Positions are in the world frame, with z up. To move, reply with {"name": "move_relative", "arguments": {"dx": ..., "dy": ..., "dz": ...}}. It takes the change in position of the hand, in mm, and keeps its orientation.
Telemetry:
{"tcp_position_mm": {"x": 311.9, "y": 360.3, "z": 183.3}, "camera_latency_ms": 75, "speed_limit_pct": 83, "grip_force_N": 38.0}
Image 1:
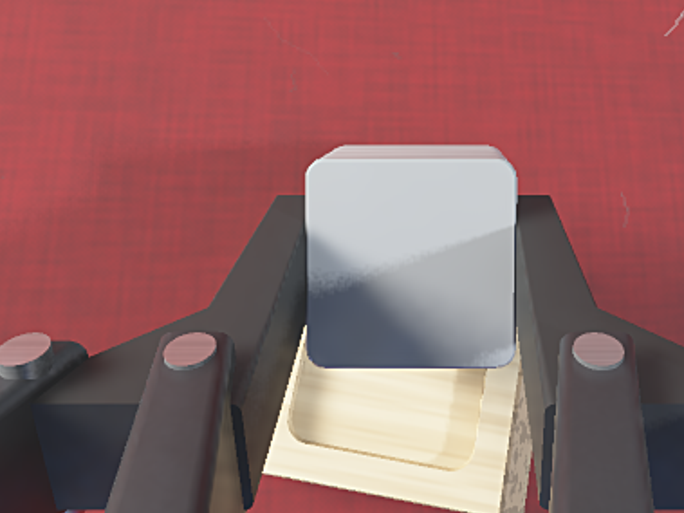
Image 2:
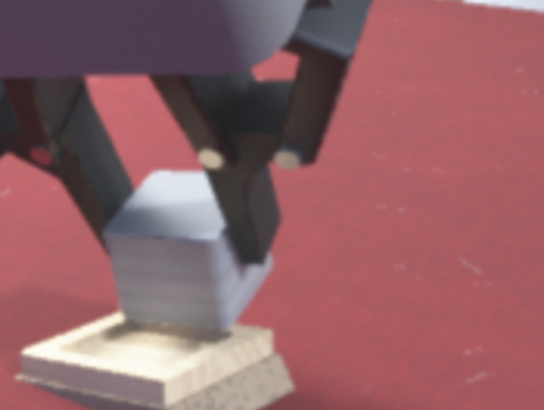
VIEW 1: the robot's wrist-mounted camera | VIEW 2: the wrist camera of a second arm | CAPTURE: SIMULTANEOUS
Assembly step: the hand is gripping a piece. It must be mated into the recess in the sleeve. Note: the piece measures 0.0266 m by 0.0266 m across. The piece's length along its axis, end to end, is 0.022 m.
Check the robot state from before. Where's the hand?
{"x": 311.9, "y": 360.3, "z": 183.3}
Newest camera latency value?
75 ms
